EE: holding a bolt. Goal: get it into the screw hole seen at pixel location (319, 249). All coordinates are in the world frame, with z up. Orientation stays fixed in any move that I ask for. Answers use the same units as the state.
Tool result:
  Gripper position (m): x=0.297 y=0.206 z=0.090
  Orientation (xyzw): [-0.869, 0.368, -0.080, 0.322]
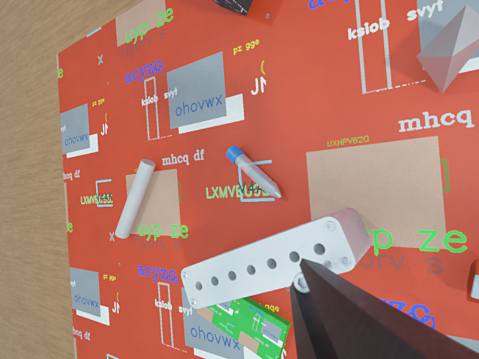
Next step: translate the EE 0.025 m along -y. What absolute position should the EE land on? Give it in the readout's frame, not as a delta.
x=0.297 y=0.181 z=0.090
